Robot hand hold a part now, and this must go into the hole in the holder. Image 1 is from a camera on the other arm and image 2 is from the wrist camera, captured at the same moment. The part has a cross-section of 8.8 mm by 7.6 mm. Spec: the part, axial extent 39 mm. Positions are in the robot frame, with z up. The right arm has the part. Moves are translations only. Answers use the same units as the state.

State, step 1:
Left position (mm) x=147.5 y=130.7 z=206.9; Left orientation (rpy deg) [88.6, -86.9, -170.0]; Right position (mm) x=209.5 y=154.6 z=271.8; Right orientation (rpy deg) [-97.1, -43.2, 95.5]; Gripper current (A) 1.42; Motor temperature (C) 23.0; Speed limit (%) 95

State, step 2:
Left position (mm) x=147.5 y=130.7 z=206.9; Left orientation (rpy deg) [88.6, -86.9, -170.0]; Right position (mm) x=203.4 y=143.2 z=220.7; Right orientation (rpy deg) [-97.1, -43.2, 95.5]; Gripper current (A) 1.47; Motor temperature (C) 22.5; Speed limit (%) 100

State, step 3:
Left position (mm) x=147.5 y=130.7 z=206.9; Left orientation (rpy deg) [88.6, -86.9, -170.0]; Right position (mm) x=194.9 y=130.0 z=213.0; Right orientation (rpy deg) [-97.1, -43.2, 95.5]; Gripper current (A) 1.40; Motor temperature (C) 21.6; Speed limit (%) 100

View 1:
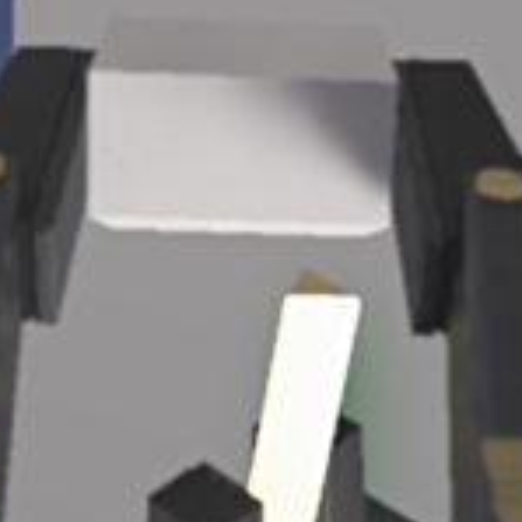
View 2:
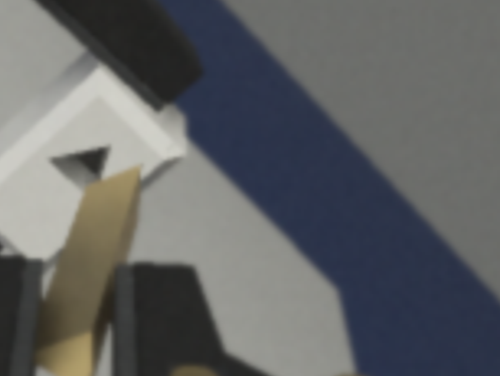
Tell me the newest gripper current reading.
1.40 A

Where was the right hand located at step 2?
x=203.4 y=143.2 z=220.7

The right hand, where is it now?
x=194.9 y=130.0 z=213.0
